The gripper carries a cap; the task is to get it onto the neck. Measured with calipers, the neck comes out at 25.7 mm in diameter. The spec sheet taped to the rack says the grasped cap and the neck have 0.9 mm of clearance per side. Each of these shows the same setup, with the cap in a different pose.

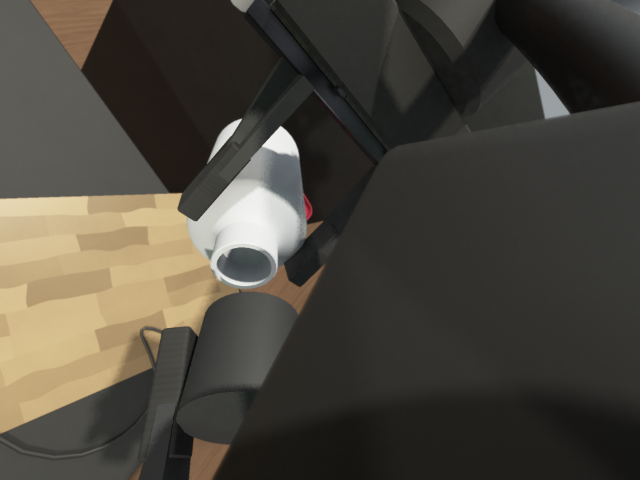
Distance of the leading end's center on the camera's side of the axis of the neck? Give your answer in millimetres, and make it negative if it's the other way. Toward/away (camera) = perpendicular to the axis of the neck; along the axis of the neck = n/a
1.1
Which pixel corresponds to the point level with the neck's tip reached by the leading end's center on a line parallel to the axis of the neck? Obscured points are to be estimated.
(257, 266)

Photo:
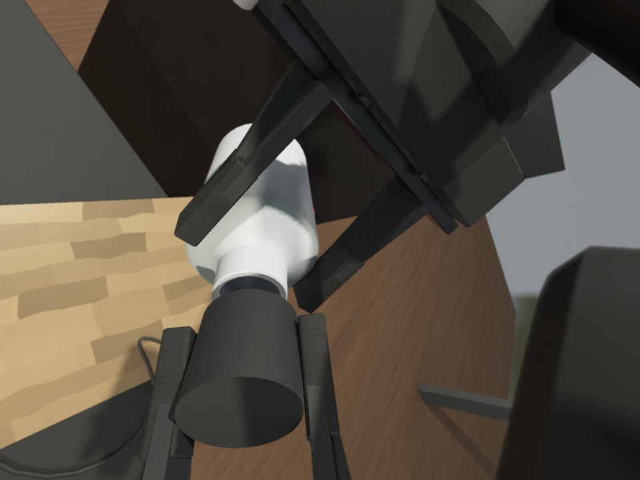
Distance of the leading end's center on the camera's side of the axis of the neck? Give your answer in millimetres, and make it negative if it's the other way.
-2.0
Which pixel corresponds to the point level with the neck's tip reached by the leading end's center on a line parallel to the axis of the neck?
(253, 301)
